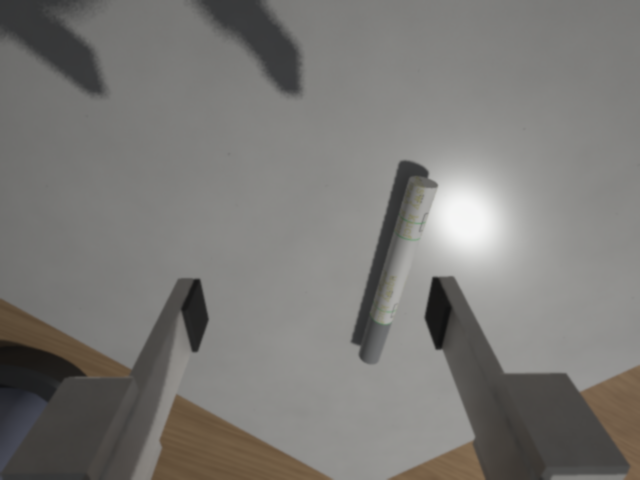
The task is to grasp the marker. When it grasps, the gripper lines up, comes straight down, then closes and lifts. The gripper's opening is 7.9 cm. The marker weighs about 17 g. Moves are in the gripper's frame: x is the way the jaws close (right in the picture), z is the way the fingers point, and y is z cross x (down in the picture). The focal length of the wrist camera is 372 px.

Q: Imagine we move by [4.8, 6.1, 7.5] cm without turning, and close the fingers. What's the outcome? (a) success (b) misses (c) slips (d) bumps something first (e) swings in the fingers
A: b

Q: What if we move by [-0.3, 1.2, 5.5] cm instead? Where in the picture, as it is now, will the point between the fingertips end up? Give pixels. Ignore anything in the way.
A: [311, 244]

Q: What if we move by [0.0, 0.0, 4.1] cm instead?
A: [316, 238]
